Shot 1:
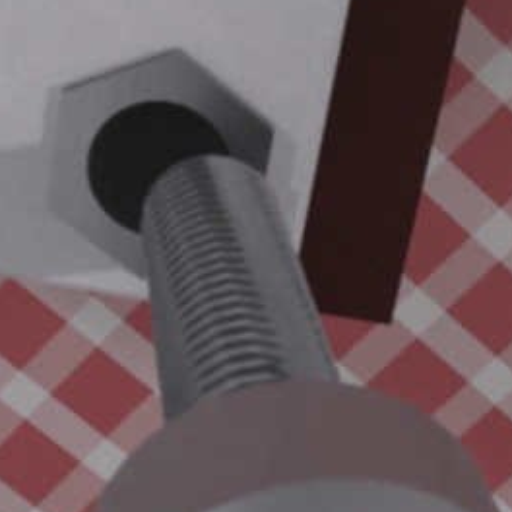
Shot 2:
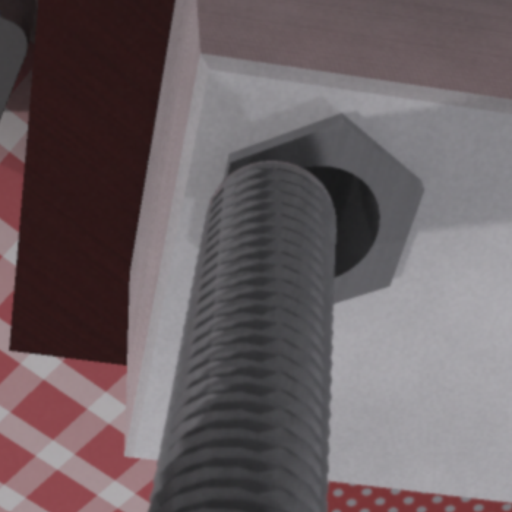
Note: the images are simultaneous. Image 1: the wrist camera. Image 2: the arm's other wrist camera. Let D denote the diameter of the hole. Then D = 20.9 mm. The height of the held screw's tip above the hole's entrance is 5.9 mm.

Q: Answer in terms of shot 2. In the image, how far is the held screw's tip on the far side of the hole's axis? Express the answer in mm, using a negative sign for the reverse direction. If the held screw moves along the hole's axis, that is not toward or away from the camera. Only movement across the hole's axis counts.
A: -7
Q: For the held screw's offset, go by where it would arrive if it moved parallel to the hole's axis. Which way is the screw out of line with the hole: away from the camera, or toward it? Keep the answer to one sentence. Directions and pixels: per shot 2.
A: It is out of line toward the camera.
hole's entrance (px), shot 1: [159, 170]
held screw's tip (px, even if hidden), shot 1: [209, 218]
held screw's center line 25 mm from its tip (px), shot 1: [226, 289]
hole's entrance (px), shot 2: [313, 226]
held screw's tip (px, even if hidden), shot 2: [270, 218]
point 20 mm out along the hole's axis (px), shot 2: [327, 297]
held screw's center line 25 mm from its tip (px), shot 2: [260, 310]
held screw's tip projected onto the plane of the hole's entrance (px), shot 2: [267, 199]
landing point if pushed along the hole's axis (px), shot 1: [211, 203]
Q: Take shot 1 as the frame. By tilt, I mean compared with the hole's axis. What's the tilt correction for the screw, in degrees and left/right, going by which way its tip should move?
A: 7° right
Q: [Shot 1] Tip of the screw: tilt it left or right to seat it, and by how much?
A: Right by 7°
